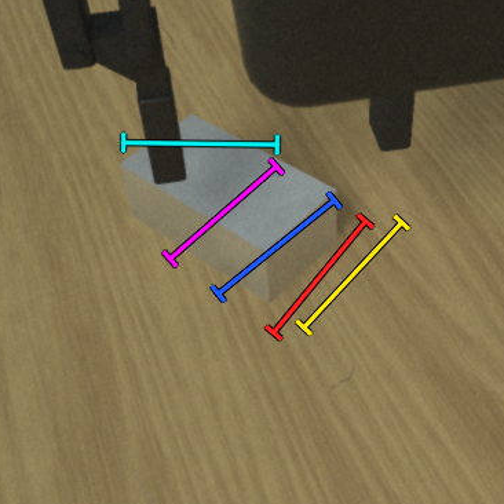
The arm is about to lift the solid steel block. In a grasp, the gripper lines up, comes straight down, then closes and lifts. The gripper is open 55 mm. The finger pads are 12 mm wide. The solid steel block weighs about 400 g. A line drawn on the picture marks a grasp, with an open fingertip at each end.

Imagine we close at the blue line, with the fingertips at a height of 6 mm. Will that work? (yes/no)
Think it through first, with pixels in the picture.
Open fingertips: (218, 293) and (334, 200)
Way in: clear.
The fingers overlap it by 17 mm from their tips.
Width at the pads: 34 mm
Once gripped, the pads press on it head-on.
Weight: about 400 g
Center of mass: (228, 203), 22 mm horizontally from the middle of where it's gripped
The pads can hold that.
Answer: yes
